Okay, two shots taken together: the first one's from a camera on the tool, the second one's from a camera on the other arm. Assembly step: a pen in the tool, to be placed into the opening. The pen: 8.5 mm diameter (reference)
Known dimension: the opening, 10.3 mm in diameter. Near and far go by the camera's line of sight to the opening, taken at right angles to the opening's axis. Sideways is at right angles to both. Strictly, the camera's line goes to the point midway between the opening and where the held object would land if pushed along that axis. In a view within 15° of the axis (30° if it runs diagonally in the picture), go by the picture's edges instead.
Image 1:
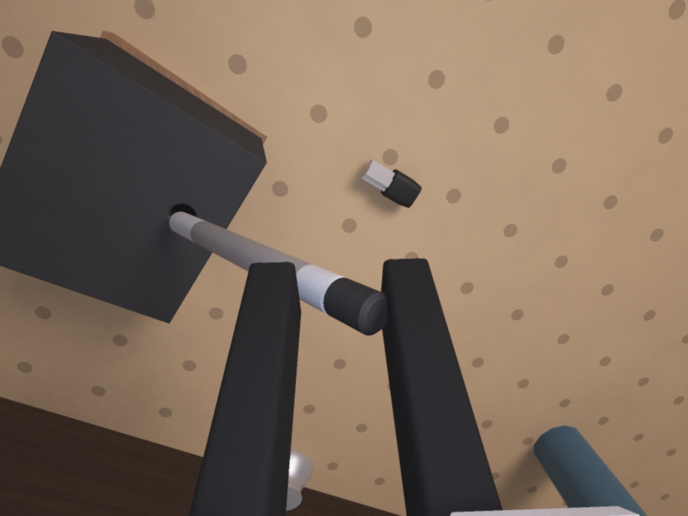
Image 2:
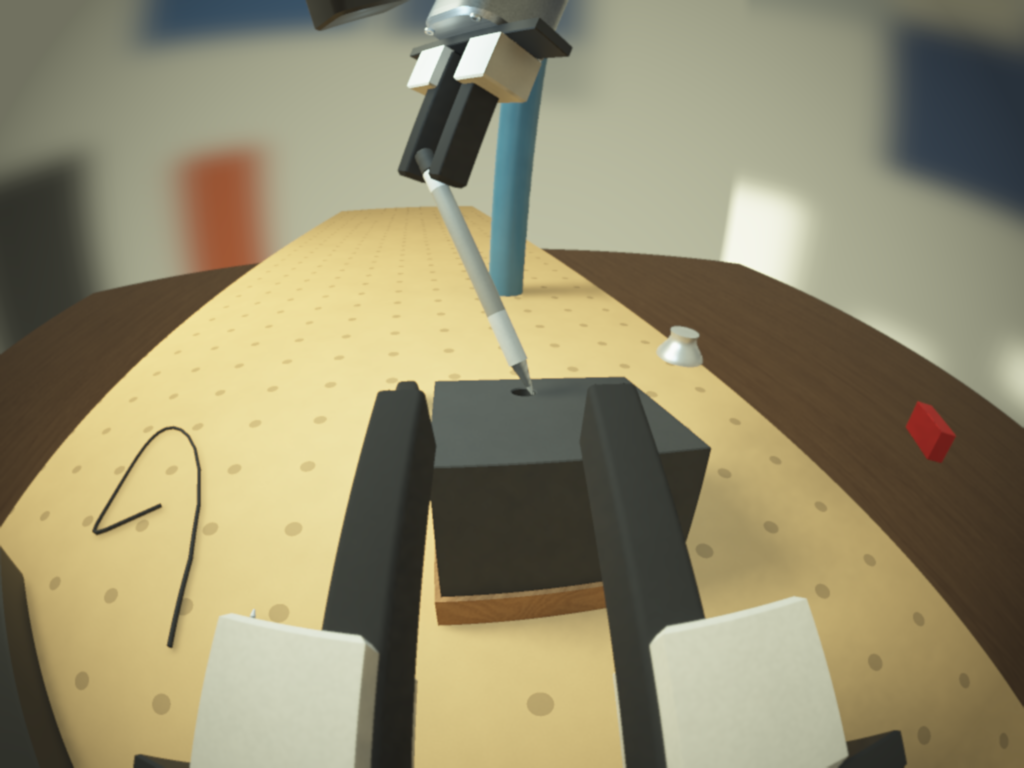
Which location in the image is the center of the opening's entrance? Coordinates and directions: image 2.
(523, 391)
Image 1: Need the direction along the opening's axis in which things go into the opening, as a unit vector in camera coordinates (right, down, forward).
[-0.23, -0.47, 0.85]
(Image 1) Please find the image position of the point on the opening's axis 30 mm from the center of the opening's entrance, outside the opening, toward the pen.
(170, 247)
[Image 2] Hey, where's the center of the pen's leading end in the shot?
(532, 394)
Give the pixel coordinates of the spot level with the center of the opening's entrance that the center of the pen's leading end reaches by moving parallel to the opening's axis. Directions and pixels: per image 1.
(169, 216)
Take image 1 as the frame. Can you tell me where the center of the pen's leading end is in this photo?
(168, 217)
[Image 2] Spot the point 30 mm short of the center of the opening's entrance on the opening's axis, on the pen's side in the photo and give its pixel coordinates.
(526, 322)
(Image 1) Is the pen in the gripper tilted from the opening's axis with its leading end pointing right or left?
Left
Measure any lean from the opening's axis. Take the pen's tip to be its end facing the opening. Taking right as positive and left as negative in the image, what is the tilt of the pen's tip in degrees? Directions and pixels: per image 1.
-19°
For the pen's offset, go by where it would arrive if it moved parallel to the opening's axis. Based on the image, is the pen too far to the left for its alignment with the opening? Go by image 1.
Yes
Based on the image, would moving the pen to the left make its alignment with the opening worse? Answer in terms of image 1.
Yes
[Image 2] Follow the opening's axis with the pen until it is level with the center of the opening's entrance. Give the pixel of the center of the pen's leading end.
(532, 395)
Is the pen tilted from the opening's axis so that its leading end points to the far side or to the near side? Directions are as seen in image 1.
Far side
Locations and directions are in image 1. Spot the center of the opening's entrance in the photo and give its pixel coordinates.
(182, 216)
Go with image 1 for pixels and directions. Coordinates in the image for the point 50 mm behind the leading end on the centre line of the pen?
(218, 240)
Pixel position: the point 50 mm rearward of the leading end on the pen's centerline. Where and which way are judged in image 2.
(483, 285)
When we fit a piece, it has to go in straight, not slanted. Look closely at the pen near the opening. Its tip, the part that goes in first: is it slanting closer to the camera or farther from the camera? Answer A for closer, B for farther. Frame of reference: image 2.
A
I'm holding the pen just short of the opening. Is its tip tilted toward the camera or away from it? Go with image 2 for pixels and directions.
Toward the camera.
